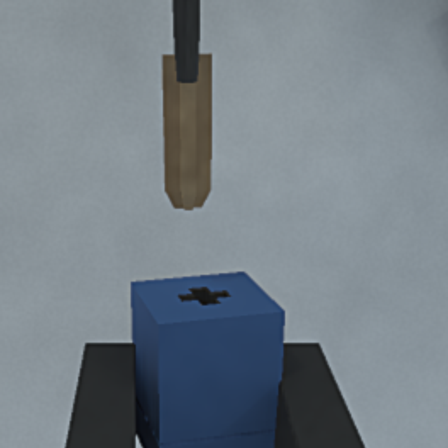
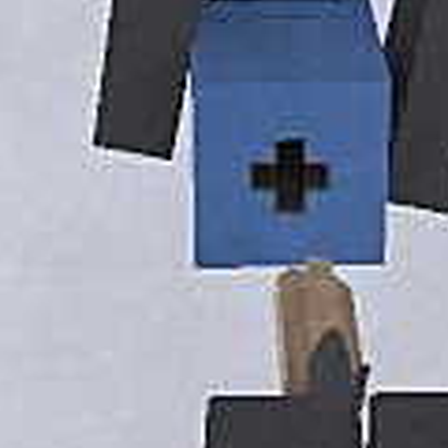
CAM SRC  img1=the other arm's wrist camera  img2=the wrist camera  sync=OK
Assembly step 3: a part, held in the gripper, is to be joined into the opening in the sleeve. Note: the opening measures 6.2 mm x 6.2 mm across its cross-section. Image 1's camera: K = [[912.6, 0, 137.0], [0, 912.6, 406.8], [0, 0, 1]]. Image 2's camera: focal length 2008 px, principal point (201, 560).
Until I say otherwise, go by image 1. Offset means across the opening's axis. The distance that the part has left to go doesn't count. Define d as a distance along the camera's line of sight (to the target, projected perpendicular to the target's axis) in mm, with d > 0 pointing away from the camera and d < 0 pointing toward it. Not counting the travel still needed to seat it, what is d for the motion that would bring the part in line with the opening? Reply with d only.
-3.7
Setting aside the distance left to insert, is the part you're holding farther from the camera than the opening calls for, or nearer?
Farther
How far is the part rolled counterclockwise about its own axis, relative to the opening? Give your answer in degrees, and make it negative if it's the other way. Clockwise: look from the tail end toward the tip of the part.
-12
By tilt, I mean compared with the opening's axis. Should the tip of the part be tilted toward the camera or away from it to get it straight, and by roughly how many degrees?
Away from the camera, 2°
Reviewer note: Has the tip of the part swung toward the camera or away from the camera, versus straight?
The tip has swung 2° toward the camera.
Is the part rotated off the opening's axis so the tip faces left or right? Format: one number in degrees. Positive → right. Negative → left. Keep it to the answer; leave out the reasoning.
+1
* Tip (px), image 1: (187, 207)
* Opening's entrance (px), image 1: (204, 295)
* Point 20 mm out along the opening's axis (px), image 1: (206, 140)
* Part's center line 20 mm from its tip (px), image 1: (186, 41)
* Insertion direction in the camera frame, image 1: [0.02, 0.89, 0.45]
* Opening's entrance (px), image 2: (290, 177)
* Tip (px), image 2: (310, 277)
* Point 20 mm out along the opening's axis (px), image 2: (303, 279)
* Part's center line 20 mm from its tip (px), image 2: (325, 405)
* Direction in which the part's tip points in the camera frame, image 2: [-0.01, -0.58, 0.81]
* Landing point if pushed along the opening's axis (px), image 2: (303, 223)
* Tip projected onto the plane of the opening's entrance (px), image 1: (187, 286)
